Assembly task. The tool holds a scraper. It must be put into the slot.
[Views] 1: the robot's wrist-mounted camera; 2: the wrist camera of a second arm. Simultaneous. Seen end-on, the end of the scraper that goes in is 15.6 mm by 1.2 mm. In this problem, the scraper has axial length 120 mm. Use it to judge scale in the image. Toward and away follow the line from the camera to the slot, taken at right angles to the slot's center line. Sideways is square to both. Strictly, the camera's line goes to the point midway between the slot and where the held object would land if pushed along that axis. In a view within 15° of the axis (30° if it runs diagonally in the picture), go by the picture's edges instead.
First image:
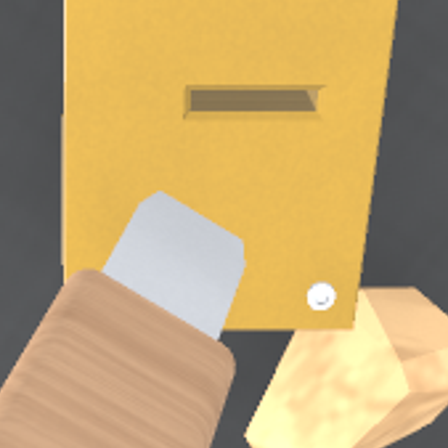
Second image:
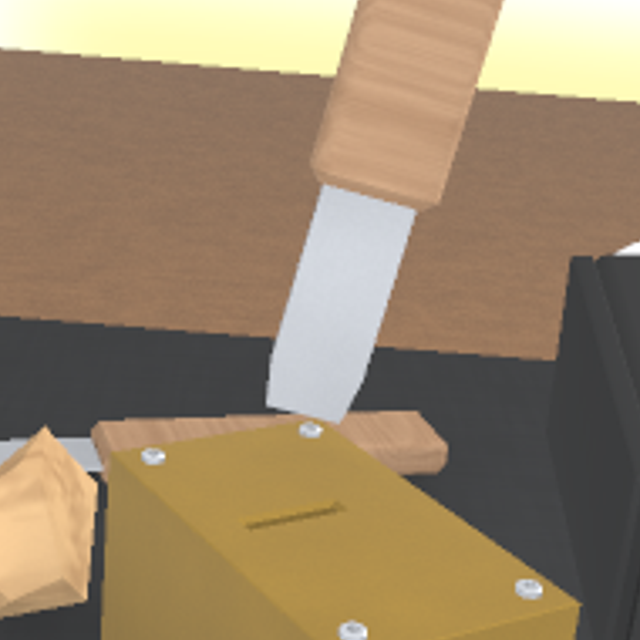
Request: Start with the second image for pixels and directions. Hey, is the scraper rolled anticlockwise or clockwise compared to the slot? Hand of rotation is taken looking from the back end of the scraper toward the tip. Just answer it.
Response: clockwise

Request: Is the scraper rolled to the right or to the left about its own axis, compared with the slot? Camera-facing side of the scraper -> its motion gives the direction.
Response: left

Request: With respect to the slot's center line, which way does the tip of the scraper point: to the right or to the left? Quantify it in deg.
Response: left, 11°

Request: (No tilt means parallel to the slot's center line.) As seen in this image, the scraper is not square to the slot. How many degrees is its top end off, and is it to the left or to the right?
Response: 11 degrees, to the right

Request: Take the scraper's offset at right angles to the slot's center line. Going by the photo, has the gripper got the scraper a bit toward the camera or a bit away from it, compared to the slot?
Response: A bit away from the camera, 13 mm.

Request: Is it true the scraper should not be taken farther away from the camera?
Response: Yes

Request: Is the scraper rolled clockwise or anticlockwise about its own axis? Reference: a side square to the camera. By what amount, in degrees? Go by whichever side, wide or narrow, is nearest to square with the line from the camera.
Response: anticlockwise, 12°

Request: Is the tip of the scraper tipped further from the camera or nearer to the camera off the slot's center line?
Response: nearer
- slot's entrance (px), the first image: (254, 102)
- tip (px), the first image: (200, 217)
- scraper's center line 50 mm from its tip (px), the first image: (124, 381)
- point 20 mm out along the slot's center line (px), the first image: (272, 150)
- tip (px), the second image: (303, 414)
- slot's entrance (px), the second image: (293, 514)
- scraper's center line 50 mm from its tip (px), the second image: (393, 120)
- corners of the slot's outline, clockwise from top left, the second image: (243, 519), (333, 502), (341, 508), (251, 526)
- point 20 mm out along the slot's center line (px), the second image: (304, 399)
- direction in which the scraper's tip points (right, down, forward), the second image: [-0.28, 0.93, 0.25]
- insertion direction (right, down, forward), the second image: [-0.08, 0.92, 0.38]
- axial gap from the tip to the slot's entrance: 12 mm
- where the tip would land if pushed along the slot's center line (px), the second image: (296, 478)
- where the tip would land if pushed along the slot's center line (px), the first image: (193, 187)
